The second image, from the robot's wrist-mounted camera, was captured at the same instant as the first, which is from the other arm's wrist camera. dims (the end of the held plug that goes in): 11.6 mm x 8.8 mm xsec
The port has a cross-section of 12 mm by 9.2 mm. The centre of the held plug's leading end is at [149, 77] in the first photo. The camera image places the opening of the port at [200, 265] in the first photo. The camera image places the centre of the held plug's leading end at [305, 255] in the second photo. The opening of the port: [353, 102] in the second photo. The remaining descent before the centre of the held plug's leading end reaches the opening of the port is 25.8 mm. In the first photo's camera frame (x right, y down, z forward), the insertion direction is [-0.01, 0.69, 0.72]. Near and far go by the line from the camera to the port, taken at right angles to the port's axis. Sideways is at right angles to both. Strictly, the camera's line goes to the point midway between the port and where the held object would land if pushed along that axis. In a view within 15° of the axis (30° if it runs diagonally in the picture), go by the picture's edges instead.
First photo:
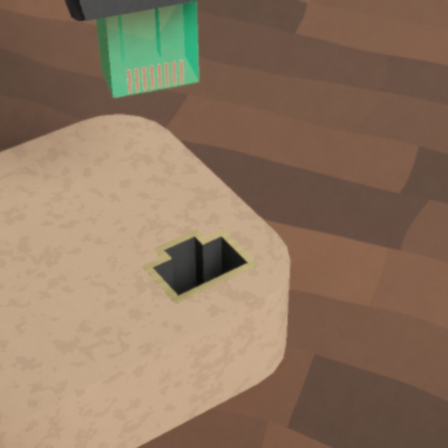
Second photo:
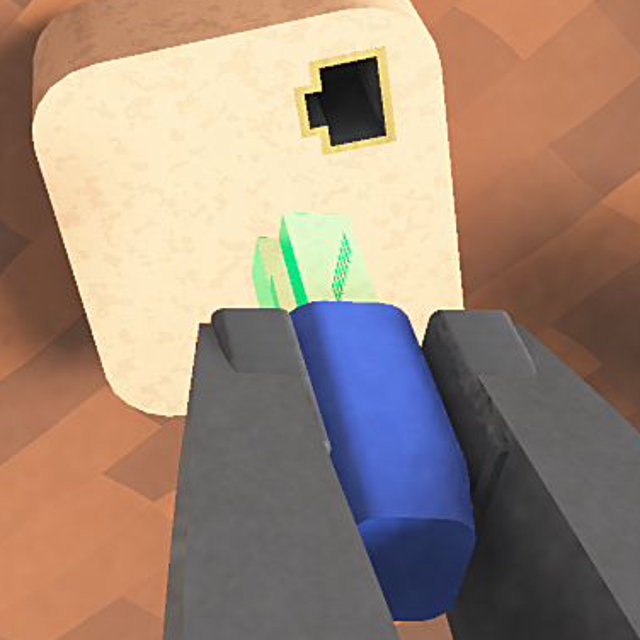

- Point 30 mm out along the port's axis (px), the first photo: [195, 90]
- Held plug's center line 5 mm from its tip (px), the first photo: [147, 44]
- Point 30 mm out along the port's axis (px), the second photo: [421, 260]
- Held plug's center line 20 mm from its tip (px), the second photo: [348, 398]
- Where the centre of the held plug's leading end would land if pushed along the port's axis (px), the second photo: [265, 121]
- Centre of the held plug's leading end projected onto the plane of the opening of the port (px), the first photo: [159, 224]
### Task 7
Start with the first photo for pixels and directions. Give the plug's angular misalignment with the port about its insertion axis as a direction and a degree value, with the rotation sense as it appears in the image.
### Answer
clockwise 16.1 deg
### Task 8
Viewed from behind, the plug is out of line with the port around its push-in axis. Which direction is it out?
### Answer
Clockwise
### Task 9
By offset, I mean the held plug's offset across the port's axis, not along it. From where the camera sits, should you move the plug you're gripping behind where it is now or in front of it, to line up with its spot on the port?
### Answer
In front
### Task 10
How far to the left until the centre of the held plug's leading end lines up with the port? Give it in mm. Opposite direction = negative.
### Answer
-5.7
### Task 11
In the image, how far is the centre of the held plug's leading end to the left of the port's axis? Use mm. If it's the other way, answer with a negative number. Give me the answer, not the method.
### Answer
5.7
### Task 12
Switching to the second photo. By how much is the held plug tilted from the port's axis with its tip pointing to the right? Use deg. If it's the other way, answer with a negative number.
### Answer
0.0
